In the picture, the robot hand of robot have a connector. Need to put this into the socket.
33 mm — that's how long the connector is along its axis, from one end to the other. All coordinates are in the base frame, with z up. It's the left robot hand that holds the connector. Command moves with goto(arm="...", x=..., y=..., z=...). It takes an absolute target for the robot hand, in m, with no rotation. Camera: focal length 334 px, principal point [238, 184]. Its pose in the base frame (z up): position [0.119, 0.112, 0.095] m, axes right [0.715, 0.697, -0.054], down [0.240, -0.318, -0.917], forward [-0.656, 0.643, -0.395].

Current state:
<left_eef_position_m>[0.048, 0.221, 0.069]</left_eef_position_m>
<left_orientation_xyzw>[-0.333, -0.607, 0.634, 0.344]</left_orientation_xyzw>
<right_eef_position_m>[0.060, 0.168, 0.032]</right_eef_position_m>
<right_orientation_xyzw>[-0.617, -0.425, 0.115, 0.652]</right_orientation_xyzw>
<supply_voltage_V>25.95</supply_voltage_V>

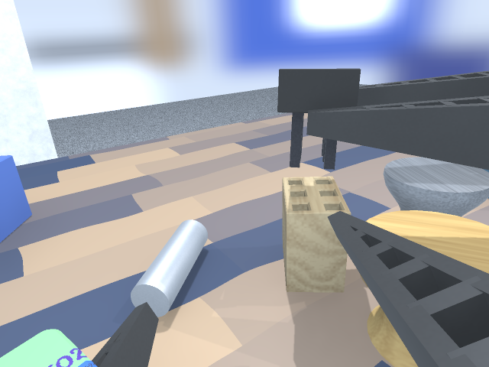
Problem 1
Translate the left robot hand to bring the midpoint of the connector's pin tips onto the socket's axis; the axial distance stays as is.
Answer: goto(arm="left", x=0.049, y=0.222, z=0.069)
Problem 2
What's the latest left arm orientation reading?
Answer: [-0.333, -0.607, 0.634, 0.344]
